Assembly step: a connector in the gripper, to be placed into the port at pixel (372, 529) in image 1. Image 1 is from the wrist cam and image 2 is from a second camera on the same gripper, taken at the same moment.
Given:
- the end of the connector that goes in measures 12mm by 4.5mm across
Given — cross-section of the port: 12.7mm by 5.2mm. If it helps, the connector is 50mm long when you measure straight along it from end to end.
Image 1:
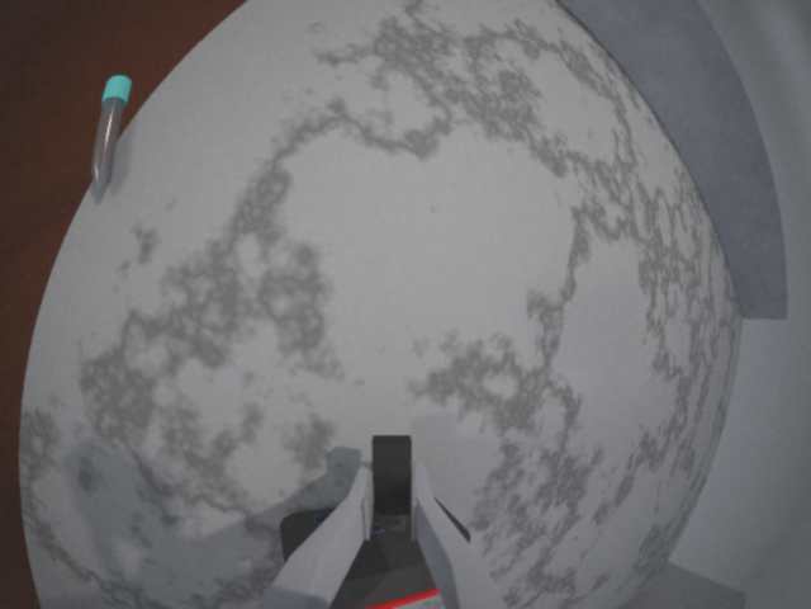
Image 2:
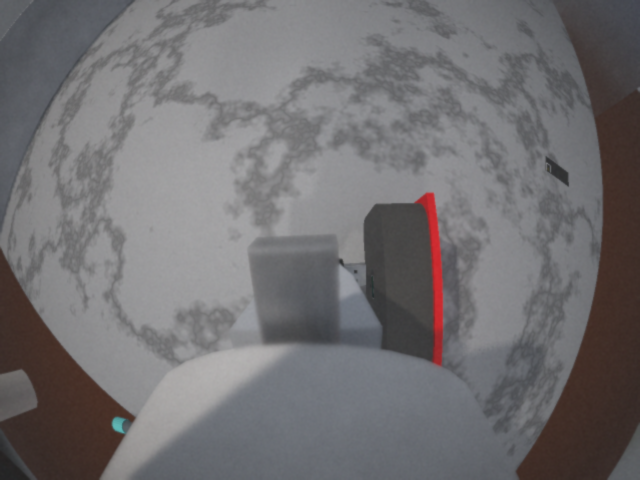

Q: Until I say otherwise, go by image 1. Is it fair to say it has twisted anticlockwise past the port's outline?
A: No

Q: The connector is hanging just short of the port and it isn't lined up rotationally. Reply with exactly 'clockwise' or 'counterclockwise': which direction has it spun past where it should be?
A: clockwise

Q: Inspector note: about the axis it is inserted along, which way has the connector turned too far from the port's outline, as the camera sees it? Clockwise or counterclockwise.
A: clockwise

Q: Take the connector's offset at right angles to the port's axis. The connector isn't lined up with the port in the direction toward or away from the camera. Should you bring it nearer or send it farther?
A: Farther

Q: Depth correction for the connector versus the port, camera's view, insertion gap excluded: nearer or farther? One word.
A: farther

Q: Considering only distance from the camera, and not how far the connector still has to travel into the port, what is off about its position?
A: It is too close to the camera

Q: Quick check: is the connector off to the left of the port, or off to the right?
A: It's off to the right.

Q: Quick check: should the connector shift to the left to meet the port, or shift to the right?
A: It should shift to the left.
